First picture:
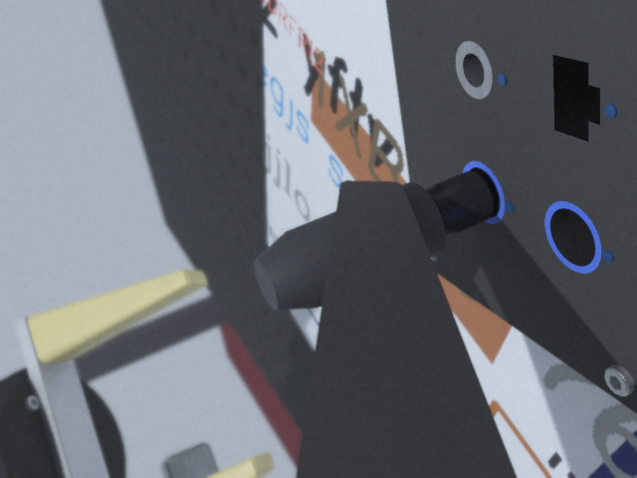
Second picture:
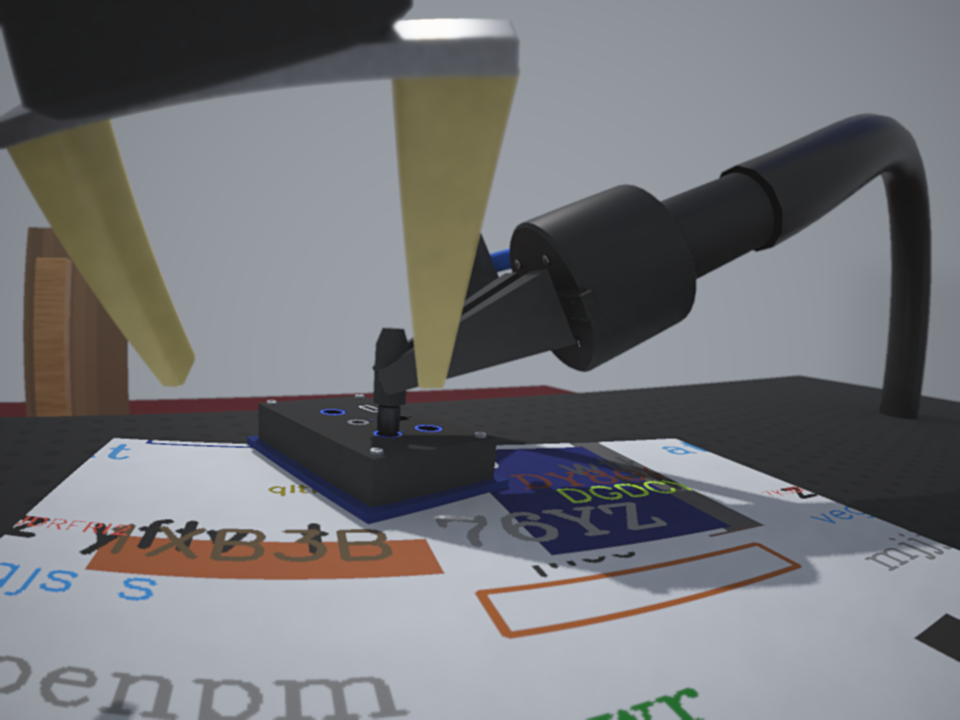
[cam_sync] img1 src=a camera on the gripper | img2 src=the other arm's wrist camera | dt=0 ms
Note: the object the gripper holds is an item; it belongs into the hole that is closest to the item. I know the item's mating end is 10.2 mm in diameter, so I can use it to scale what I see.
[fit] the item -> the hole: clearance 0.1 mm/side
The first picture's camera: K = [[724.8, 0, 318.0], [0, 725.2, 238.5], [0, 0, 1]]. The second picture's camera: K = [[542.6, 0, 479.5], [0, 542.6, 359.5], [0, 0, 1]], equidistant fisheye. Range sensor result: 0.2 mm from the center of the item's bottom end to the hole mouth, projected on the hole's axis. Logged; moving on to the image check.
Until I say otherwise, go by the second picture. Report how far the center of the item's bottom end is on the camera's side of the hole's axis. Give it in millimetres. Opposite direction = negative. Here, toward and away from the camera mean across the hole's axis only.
0.0
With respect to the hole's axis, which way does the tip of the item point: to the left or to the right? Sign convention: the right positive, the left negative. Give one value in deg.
0
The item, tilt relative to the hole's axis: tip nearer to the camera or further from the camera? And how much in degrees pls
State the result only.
0°
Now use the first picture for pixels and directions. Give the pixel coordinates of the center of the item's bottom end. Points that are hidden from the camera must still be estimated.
(482, 193)
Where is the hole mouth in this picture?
(482, 192)
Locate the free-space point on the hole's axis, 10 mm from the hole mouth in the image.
(440, 210)
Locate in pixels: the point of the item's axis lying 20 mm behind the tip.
(395, 230)
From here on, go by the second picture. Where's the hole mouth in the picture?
(387, 433)
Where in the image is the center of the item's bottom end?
(387, 433)
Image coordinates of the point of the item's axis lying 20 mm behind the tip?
(389, 389)
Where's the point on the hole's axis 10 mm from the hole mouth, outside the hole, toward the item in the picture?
(388, 411)
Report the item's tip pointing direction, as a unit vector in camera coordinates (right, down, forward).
[-0.07, 0.99, 0.10]
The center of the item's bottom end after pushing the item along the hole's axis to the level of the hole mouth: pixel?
(387, 433)
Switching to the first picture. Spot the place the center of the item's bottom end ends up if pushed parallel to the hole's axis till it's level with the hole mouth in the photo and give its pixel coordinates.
(483, 193)
